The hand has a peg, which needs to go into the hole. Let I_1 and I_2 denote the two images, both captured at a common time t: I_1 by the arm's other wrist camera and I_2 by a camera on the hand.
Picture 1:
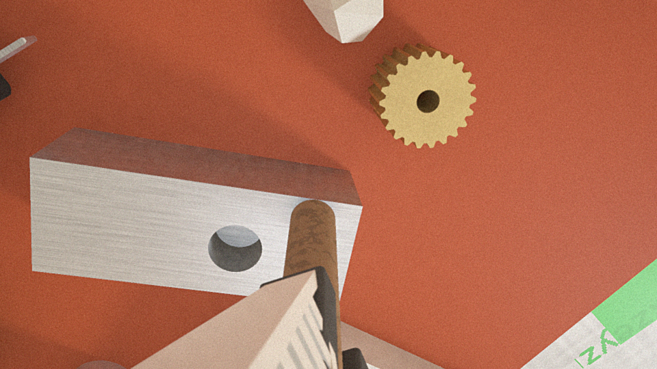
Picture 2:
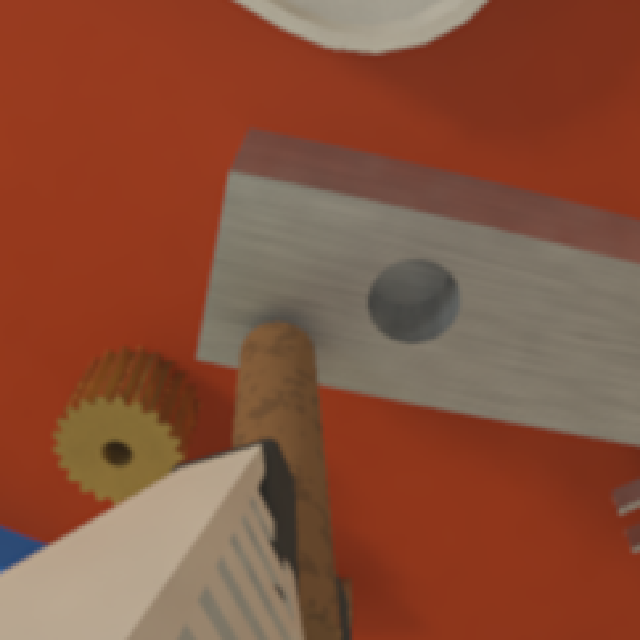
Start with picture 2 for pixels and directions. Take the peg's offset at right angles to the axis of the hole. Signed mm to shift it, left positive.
-21.0 mm
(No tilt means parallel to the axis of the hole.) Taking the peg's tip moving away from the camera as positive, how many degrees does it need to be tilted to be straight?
-1.6°
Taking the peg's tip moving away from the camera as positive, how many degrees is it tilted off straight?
1.6°
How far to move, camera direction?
8.1 mm toward the camera.
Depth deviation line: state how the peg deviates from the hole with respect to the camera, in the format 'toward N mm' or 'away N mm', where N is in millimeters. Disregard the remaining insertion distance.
away 8.1 mm
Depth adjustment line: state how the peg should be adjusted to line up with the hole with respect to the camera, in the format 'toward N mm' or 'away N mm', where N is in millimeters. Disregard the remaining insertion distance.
toward 8.1 mm
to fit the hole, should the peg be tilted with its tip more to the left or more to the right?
right
